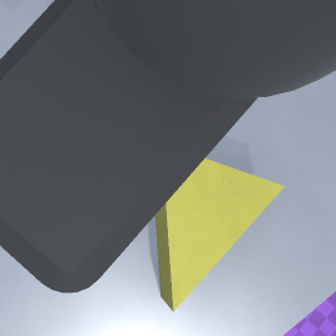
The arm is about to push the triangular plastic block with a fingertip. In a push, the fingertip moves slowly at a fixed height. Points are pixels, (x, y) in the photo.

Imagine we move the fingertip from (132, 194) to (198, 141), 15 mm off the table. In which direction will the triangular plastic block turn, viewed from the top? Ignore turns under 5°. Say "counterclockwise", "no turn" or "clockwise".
clockwise
